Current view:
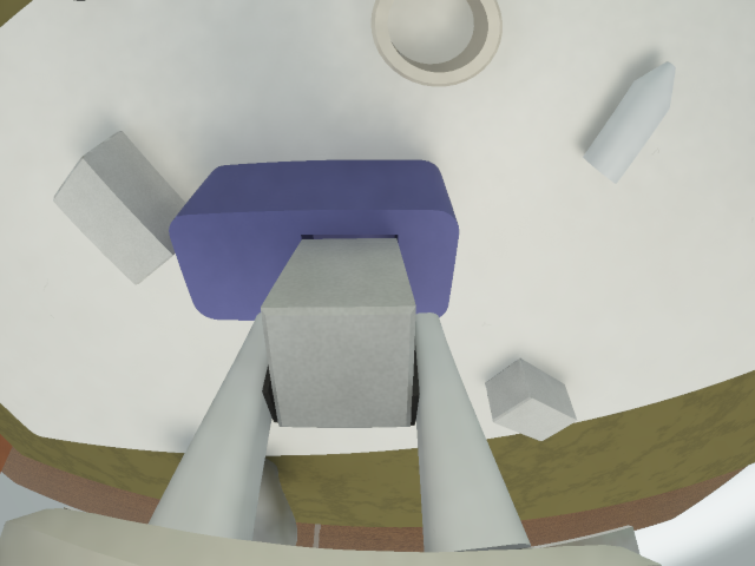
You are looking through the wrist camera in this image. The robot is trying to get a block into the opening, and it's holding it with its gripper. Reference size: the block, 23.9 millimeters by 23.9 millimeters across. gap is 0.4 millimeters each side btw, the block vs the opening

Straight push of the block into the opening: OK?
No. Swing the block's tail end 18.8° away from the camera, pivoting on its tip. Then guide it straight in.
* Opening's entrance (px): (351, 273)
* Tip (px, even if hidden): (350, 281)
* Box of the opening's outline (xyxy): [300, 234, 398, 306]
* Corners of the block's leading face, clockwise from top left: (306, 242), (392, 240), (391, 319), (311, 320)
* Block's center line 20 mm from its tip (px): (346, 314)
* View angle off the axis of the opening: 38.0°
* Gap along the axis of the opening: 4.0 mm
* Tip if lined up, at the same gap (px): (350, 282)
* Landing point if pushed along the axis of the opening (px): (351, 272)
